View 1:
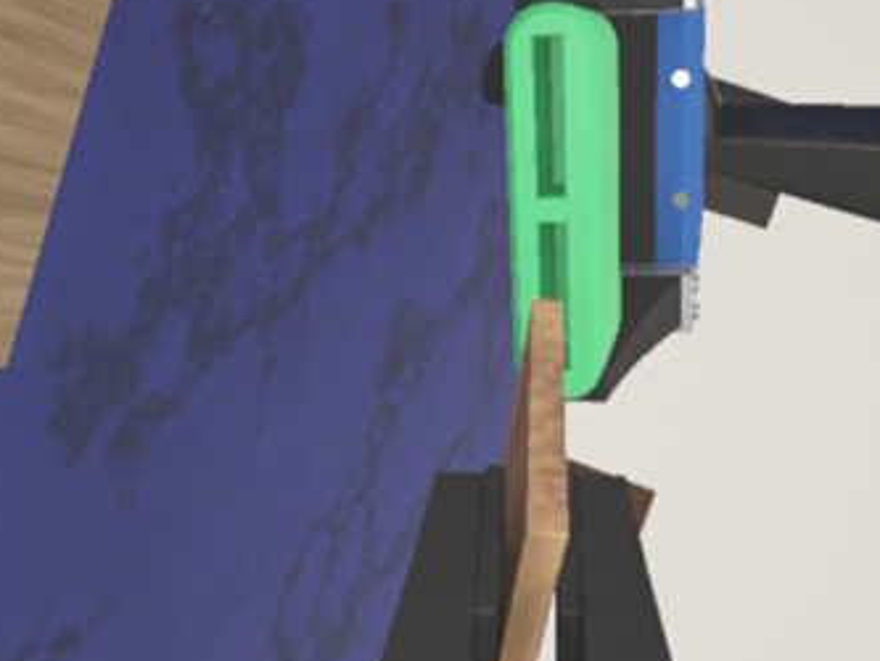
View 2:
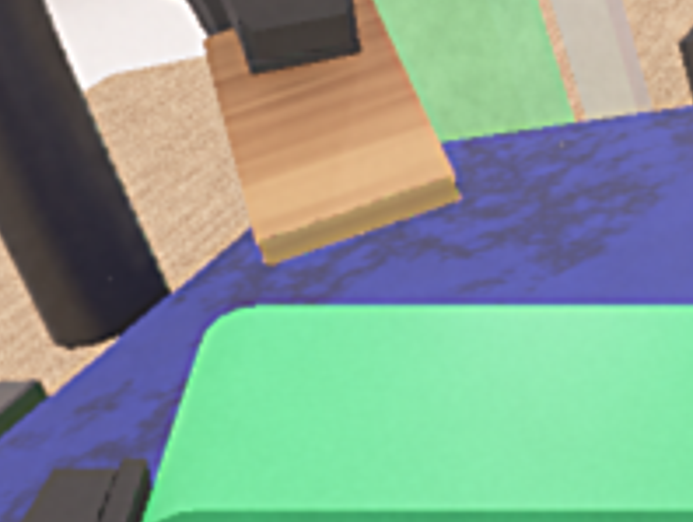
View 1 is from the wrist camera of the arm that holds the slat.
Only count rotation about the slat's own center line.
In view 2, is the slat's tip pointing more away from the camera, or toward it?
Toward
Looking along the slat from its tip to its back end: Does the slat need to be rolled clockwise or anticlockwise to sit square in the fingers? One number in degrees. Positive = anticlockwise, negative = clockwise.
-8.3
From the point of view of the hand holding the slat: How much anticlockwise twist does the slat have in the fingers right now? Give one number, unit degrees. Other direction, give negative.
-8.3
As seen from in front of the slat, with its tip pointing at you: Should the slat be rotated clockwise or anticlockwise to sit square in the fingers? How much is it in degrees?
8.3 deg clockwise
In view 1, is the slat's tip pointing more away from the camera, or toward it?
Away
